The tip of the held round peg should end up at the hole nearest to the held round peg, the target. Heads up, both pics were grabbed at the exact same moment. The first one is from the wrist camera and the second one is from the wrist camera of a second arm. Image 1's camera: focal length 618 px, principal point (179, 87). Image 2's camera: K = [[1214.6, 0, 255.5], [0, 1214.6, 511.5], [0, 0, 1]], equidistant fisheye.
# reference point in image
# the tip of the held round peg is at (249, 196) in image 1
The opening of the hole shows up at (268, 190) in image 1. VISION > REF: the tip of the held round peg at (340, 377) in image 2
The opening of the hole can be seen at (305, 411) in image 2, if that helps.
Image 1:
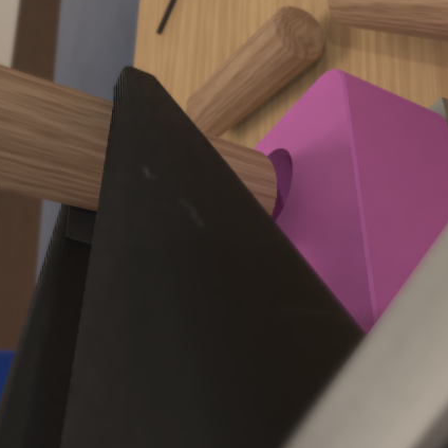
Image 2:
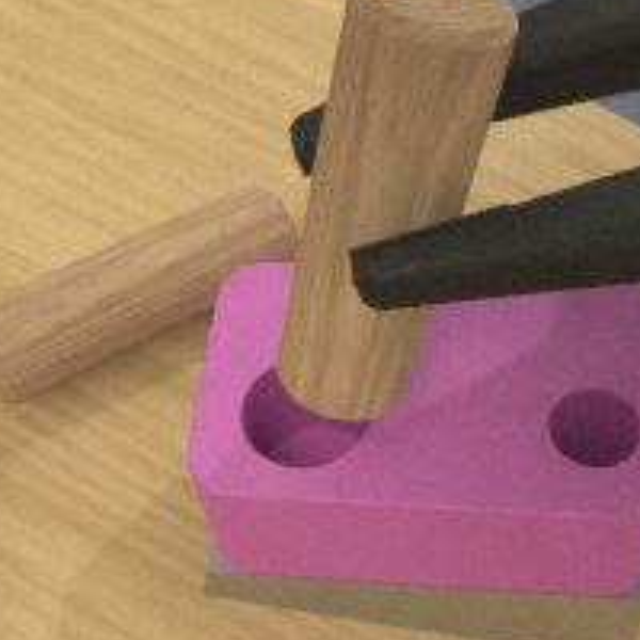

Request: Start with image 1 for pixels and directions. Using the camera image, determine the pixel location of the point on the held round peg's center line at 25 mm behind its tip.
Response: (172, 175)
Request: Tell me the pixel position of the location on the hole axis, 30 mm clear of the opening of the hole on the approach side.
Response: (169, 153)
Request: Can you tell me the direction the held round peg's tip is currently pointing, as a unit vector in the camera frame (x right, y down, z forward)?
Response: [0.80, 0.30, 0.52]
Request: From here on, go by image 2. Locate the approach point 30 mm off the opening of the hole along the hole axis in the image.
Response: (287, 313)
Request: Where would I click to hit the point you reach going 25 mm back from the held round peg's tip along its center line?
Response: (366, 275)
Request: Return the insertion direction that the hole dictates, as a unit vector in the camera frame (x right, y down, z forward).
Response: [0.13, 0.47, 0.87]
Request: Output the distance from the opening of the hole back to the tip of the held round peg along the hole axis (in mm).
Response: 7.5 mm
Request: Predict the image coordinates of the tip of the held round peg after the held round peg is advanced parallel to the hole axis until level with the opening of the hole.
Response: (343, 399)
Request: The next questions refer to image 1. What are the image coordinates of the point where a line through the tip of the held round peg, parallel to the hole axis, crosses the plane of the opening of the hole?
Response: (274, 205)
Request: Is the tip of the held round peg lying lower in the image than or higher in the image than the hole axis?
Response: Lower
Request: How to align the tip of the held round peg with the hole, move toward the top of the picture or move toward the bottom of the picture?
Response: Up
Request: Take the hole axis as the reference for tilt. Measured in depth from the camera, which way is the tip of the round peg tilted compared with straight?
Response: Away from the camera
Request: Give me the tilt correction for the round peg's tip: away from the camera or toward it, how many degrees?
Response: Toward the camera, 17°
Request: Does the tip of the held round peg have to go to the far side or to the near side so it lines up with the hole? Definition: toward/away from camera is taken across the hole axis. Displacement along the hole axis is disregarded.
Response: Far side
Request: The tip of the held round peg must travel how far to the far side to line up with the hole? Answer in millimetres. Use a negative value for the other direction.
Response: 6.7
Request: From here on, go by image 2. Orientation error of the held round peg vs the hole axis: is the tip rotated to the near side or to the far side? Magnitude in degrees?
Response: Near side, 7°
